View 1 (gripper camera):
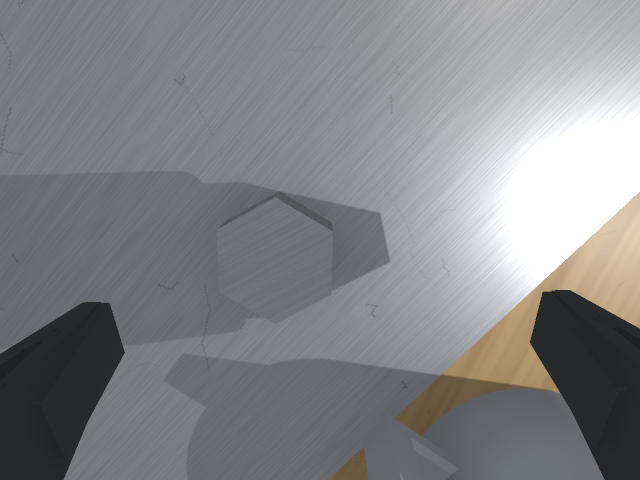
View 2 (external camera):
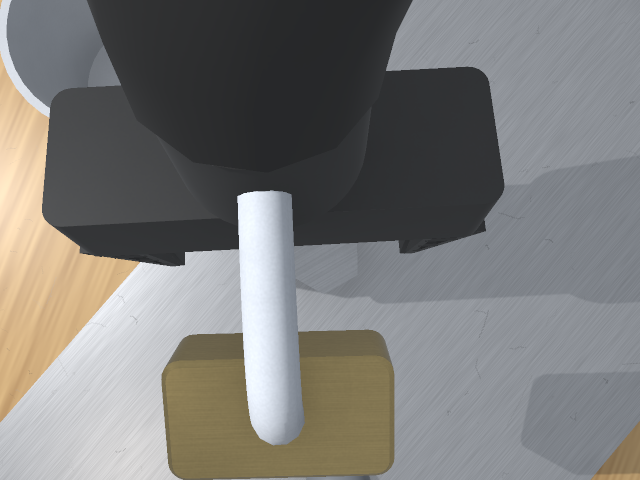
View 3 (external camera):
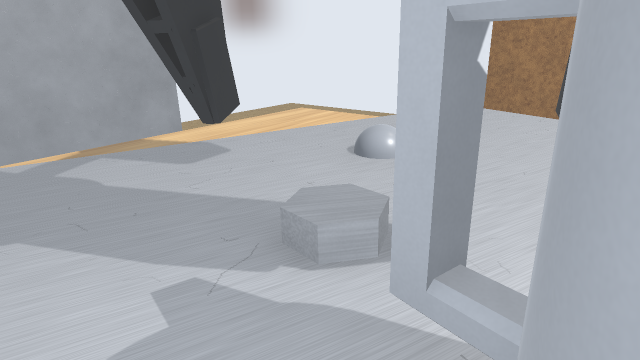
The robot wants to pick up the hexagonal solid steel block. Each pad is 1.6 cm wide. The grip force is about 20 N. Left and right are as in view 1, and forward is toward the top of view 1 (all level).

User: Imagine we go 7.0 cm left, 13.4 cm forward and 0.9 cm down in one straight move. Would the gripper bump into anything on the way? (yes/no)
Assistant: no
